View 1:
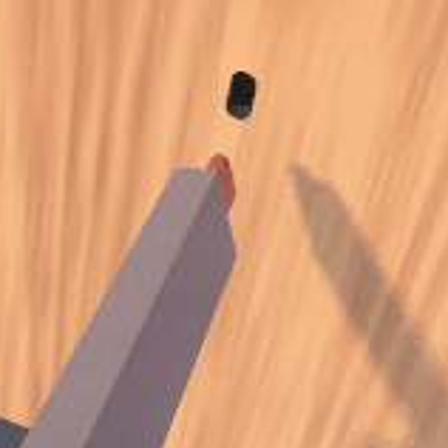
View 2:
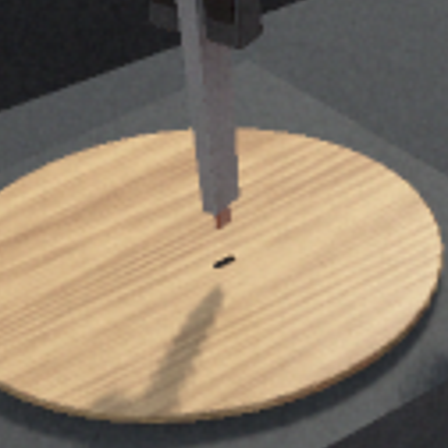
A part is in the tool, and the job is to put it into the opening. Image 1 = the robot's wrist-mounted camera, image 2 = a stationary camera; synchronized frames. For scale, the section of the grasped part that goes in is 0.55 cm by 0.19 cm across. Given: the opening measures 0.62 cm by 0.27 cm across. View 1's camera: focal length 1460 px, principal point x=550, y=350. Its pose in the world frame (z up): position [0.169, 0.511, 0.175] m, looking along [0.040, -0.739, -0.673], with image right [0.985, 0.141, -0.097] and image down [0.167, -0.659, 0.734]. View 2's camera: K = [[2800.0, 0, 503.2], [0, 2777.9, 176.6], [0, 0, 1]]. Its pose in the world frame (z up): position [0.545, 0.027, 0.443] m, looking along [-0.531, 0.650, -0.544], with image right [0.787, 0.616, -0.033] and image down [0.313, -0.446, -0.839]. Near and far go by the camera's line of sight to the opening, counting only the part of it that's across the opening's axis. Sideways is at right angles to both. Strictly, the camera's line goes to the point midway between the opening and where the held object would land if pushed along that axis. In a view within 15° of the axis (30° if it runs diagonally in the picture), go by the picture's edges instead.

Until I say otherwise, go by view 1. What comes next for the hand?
Swing the part's tail end 3 degrees to the right and 2 degrees away from the viewer, pivoting on its tip. Twist it 20 degrees clockwise, as seen from its tail end. Shift the part 1 mm to the left. Then slide it straight in.
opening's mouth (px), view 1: x=241, y=96
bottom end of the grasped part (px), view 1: x=223, y=176
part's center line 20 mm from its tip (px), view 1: x=157, y=319
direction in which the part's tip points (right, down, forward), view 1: [0.12, -0.69, 0.71]
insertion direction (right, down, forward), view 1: [0.10, -0.73, 0.67]
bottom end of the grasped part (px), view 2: x=223, y=224
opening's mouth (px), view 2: x=224, y=262
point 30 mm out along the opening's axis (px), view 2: x=213, y=158
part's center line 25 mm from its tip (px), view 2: x=214, y=132
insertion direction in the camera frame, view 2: [0.03, 0.84, 0.54]
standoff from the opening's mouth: 12 mm
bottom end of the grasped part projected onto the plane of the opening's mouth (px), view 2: x=227, y=264
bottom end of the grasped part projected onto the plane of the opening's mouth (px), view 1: x=252, y=99
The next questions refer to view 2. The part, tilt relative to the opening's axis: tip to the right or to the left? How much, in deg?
1 degree left
